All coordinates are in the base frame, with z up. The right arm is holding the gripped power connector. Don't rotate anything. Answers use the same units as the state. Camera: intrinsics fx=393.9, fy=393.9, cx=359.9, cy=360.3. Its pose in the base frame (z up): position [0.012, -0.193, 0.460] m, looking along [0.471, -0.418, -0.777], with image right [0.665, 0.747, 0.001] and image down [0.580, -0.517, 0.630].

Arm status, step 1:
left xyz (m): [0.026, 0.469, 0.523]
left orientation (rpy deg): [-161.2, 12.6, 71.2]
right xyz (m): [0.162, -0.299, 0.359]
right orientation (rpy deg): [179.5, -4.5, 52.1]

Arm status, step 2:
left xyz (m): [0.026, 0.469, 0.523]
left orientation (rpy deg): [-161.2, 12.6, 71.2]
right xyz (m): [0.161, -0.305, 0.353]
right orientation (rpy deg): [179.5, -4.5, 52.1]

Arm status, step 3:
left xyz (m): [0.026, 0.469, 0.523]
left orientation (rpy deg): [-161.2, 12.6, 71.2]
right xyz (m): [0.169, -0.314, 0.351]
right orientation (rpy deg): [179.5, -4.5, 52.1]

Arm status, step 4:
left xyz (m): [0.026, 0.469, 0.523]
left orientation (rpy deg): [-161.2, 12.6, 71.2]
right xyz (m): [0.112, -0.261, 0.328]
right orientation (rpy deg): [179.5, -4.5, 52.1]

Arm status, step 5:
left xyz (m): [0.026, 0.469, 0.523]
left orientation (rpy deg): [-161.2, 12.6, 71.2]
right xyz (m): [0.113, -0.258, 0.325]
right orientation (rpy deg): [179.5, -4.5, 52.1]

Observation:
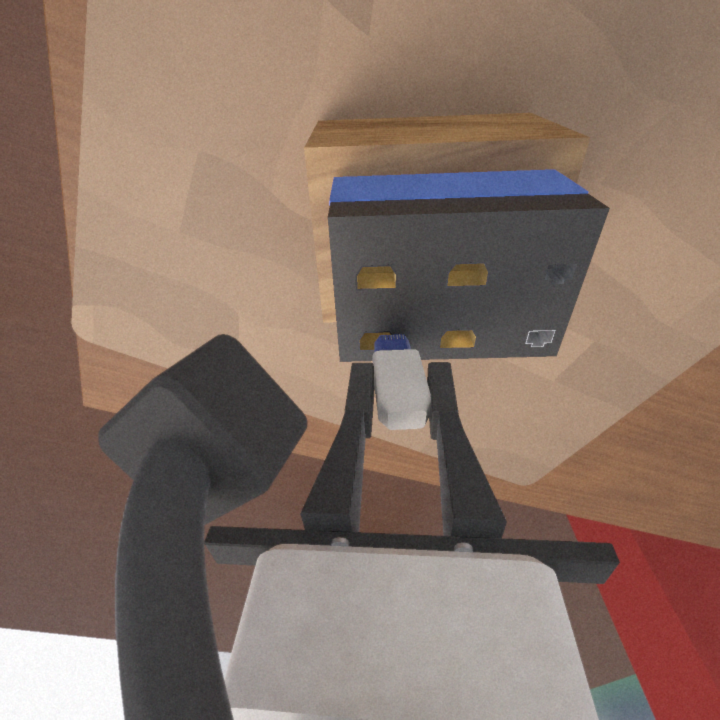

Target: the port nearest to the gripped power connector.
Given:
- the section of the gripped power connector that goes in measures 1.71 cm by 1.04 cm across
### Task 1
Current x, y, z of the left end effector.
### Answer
[0.026, 0.469, 0.523]

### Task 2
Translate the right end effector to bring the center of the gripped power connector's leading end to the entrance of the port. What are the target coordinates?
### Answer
[0.108, -0.264, 0.324]

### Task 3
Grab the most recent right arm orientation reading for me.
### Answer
[179.5, -4.5, 52.1]
